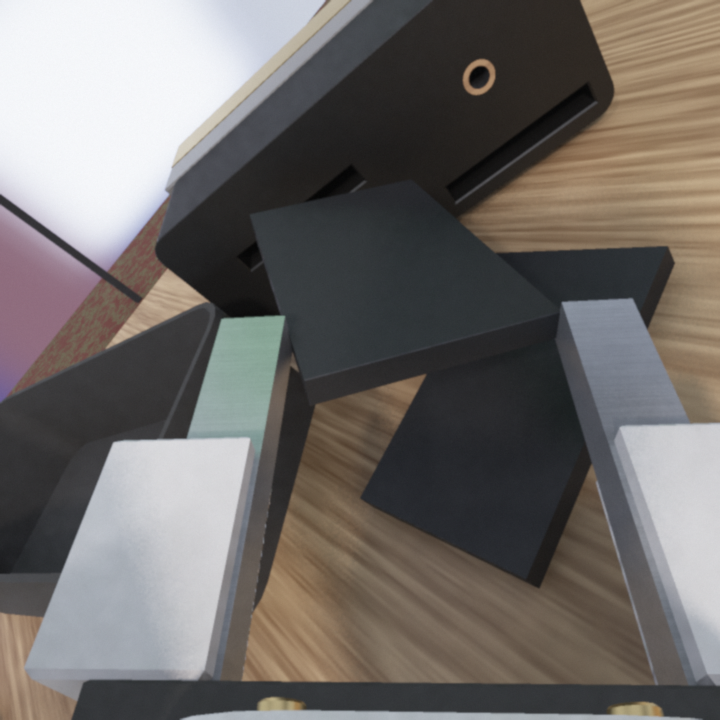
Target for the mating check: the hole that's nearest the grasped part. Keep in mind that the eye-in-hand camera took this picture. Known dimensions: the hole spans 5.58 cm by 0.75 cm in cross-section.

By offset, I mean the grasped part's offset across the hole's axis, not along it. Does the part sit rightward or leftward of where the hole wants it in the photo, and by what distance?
Rightward, 12.8 mm
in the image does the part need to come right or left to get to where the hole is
left
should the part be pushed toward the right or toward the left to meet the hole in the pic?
toward the left
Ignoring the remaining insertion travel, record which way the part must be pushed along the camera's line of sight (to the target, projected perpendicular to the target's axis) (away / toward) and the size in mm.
Away, 12.2 mm
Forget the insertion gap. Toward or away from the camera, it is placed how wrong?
Too much toward the camera
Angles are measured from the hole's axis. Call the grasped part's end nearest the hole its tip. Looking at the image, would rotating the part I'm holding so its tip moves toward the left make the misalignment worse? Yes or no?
Yes
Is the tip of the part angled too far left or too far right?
Too far left
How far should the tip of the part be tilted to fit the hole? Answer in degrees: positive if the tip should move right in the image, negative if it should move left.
+10°
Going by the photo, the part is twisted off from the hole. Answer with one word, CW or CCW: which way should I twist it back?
CCW
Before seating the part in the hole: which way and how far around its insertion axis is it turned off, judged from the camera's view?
clockwise 32°
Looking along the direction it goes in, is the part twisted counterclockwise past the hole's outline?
No.
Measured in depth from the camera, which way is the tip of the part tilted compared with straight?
Away from the camera
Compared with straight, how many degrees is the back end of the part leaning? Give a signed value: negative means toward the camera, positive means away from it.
-6°
